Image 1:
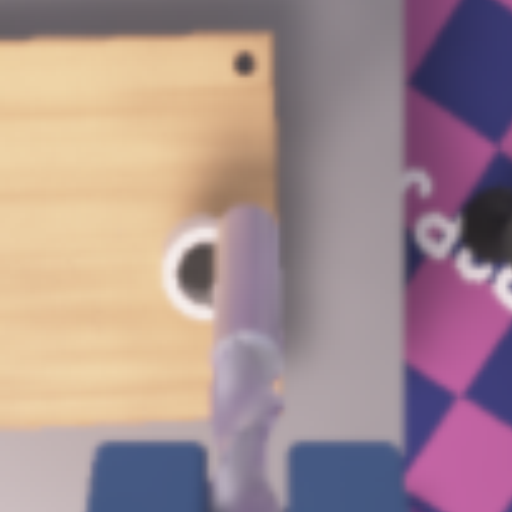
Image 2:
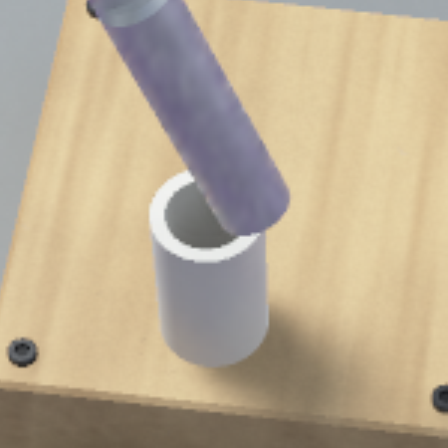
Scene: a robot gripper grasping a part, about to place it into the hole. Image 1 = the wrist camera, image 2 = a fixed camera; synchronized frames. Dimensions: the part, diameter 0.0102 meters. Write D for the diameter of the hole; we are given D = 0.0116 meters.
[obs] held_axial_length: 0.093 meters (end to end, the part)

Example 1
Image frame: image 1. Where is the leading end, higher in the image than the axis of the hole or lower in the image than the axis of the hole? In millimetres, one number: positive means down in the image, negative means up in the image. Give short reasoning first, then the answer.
Leading end at (247, 231), hole at (209, 274)
Gap along the axis ≈ 10.7 mm
Pushed straight in, it lands at (242, 225)
Its miss has a component of 48.6 px up in the image
Scale that way ≈ 5.91 px/mm
Offset = 48.6 / 5.91 = 8.2 mm
So: -8.2
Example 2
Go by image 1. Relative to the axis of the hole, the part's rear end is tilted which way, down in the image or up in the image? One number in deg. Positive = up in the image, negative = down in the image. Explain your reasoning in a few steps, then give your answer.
Leading end at (247, 231)
50 mm back along its center line: (247, 400)
If it were straight, that would be at (276, 265)
The difference has a component of 138.3 px down in the image
At about 7.57 px/mm, that's 138.3 / 7.57 = 18.3 mm
Its rear end leans asin(18.3 / 50) = 21° that way, so its leading end points up in the image
So: -21
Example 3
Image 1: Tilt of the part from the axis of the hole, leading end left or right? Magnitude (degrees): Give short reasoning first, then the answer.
Leading end at (247, 231)
50 mm back along its center line: (247, 400)
If it were straight, that would be at (276, 265)
The difference has a component of 26.5 px left
At about 7.56 px/mm, that's 26.5 / 7.56 = 3.5 mm
Its rear end leans asin(3.5 / 50) = 4° that way, so its leading end points right
So: Right, 4°
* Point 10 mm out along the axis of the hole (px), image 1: (212, 281)
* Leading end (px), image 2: (257, 211)
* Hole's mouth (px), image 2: (207, 214)
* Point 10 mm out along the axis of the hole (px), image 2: (204, 170)
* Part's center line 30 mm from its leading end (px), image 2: (168, 55)
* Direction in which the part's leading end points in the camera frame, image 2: [0.32, 0.60, 0.73]
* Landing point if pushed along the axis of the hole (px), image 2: (259, 256)
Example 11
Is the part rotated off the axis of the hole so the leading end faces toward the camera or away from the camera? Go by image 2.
Toward
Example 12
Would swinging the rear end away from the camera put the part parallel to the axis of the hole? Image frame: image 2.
No
